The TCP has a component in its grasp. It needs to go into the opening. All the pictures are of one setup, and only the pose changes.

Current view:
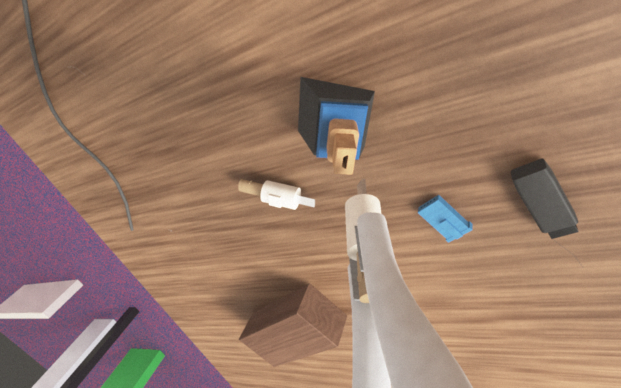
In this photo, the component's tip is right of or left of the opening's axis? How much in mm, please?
right, 5 mm
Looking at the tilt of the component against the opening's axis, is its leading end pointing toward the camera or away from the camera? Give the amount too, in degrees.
toward, 12°
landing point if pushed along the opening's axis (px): [358, 169]
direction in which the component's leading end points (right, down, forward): [0.02, -0.78, 0.63]

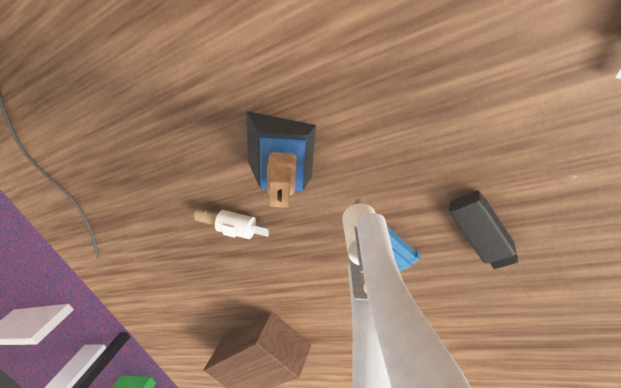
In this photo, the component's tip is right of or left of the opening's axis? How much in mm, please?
right, 30 mm
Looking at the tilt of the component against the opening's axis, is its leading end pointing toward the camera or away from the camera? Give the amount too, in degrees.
away, 5°
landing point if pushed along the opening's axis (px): [355, 199]
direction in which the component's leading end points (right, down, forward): [-0.01, -0.50, 0.87]

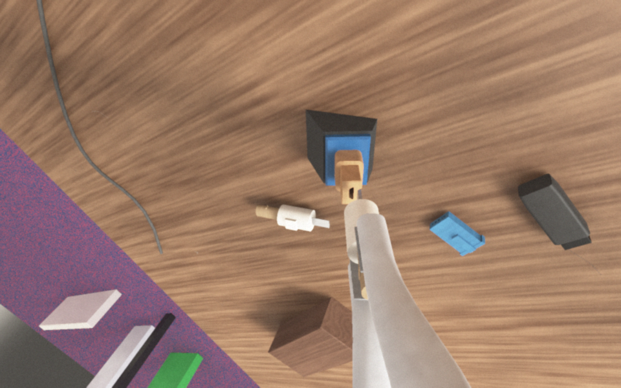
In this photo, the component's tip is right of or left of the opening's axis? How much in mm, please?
right, 3 mm
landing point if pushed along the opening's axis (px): [357, 184]
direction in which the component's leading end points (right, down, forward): [0.02, -0.63, 0.78]

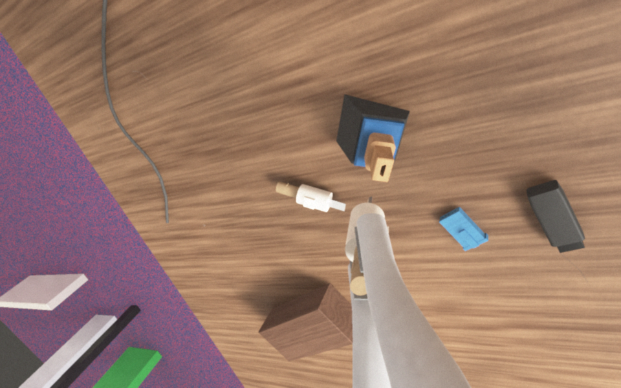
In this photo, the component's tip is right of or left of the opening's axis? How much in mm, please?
left, 8 mm
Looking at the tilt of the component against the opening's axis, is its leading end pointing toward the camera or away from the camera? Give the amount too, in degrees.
away, 6°
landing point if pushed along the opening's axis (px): [364, 167]
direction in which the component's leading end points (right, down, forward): [0.18, -0.52, 0.83]

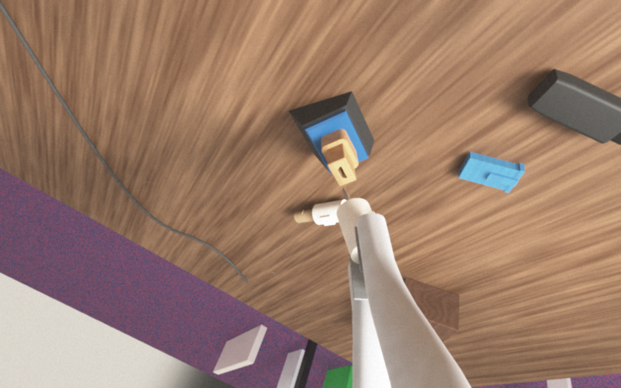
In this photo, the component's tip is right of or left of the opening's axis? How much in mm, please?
0 mm
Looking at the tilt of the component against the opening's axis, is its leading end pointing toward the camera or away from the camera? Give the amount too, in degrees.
toward, 6°
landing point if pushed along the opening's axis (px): [343, 176]
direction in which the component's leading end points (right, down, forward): [-0.19, -0.66, 0.72]
